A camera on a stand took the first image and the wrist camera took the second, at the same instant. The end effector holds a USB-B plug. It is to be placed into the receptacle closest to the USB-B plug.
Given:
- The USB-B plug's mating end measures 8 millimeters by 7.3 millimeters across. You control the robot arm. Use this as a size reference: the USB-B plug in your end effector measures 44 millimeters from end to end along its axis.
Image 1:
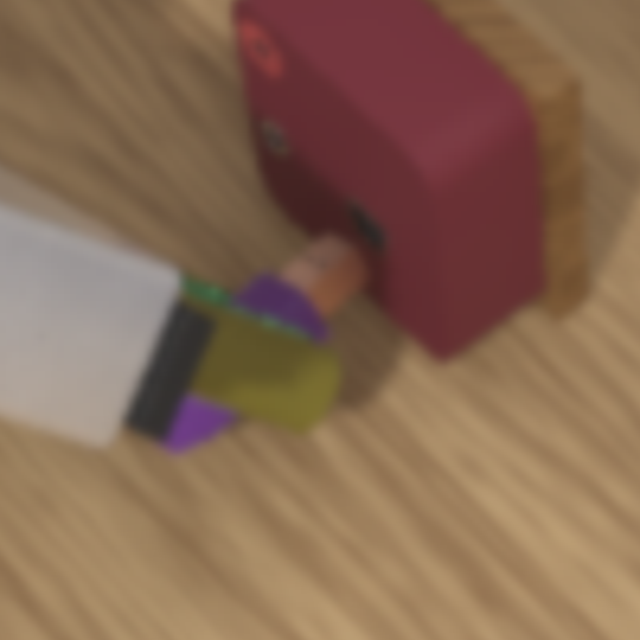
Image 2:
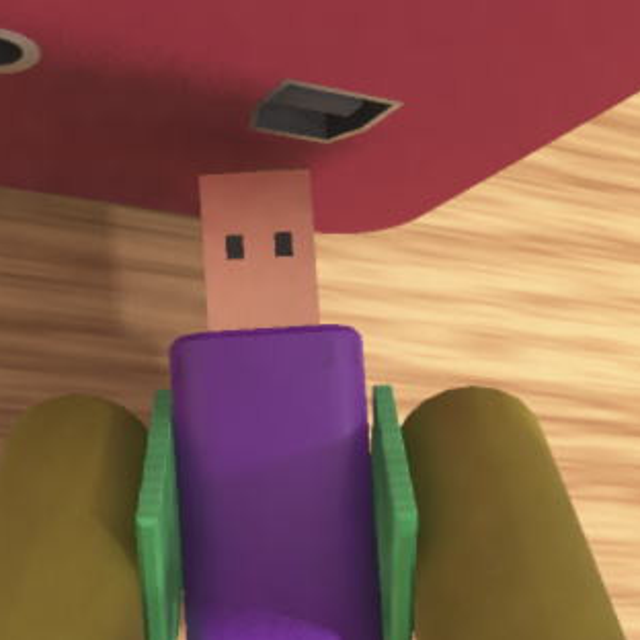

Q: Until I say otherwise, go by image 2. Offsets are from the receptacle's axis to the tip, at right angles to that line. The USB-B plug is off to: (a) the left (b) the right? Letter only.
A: a
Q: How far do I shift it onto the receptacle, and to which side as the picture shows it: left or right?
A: 4.6 mm to the right
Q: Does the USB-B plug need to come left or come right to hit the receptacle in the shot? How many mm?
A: Right, 4.6 mm
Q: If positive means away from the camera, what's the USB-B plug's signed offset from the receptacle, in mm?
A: +5.5 mm
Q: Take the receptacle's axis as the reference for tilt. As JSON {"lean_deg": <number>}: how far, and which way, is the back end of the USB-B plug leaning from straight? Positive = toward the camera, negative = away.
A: {"lean_deg": -4}
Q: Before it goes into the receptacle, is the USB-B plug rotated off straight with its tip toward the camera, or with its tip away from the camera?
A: It's rotated with its tip toward the camera.
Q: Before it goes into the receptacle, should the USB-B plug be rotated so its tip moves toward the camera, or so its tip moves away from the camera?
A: It should be rotated so its tip moves away from the camera.
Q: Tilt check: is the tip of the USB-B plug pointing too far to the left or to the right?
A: left
